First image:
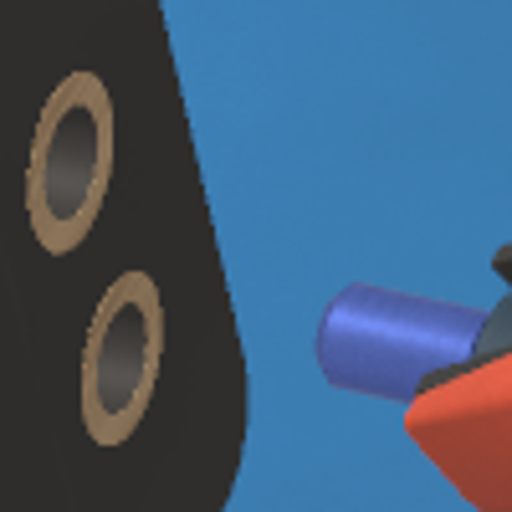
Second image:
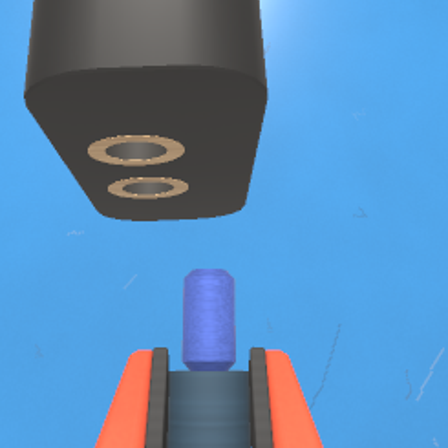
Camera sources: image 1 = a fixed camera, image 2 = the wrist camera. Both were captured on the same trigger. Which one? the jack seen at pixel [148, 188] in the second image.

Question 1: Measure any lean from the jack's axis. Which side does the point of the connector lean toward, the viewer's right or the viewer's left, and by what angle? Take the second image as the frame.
The viewer's right, 2°
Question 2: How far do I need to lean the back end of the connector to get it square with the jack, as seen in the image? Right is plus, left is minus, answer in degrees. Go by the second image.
2°
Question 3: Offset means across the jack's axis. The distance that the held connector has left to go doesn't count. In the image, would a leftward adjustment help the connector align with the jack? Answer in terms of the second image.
Yes
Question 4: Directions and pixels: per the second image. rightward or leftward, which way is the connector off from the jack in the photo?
rightward
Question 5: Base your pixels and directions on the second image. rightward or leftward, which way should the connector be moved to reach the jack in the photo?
leftward
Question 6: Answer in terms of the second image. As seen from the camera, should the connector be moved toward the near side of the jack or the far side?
near
